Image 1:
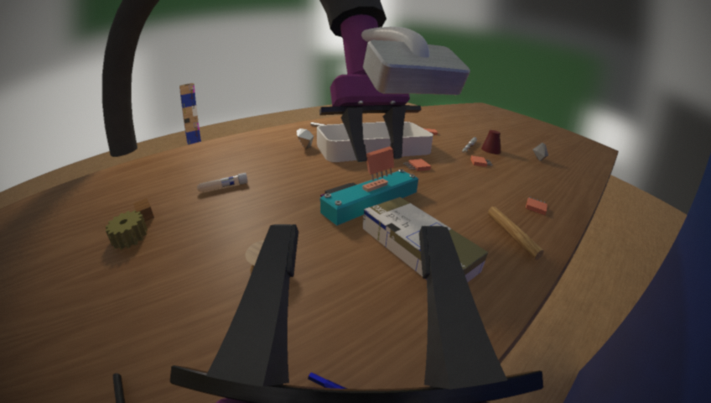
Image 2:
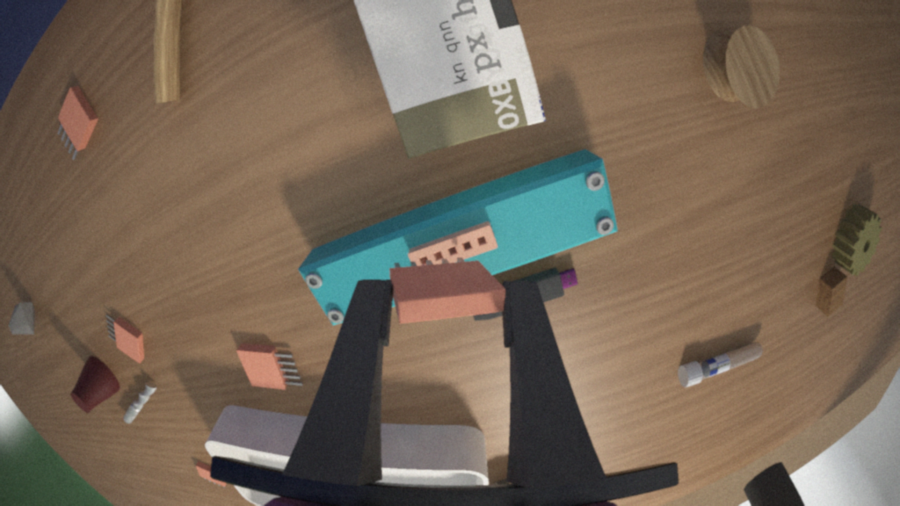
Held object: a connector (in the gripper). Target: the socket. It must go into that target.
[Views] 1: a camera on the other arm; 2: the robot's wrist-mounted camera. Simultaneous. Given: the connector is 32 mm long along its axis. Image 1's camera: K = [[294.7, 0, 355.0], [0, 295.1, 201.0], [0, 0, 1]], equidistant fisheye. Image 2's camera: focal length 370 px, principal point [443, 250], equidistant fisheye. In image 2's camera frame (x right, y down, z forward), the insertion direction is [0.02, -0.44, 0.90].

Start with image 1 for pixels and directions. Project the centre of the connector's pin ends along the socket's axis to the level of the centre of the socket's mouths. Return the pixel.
[381, 182]
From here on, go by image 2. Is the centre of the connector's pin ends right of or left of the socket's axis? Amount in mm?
Left, 8 mm
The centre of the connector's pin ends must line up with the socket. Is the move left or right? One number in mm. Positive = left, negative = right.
-8
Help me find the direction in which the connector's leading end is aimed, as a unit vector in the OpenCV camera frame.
[-0.22, -0.30, 0.93]
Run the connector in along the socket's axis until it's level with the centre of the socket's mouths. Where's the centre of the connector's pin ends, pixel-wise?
[429, 254]
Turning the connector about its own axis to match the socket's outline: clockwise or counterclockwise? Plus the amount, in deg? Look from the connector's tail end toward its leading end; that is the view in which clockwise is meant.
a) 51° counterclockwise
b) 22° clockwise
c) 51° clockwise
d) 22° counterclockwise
d
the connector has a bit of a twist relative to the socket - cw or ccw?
cw
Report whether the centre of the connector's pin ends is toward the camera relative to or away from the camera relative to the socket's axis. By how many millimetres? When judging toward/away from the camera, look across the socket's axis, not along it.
Away, 2 mm
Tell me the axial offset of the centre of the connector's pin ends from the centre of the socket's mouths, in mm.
5 mm
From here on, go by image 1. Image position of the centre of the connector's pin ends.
[382, 177]
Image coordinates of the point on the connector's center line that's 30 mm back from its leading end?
[379, 153]
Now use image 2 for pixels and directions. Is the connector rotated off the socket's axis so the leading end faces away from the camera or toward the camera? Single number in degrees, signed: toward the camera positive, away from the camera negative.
-8
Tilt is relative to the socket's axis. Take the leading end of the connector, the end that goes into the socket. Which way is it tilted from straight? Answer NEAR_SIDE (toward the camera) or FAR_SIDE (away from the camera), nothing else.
FAR_SIDE
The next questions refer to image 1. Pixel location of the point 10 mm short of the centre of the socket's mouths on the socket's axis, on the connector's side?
[376, 174]
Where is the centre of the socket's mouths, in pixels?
[375, 183]
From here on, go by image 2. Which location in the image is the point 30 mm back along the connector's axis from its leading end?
[451, 303]
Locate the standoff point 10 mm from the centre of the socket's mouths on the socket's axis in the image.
[452, 265]
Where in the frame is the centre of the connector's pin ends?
[428, 262]
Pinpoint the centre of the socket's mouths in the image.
[452, 250]
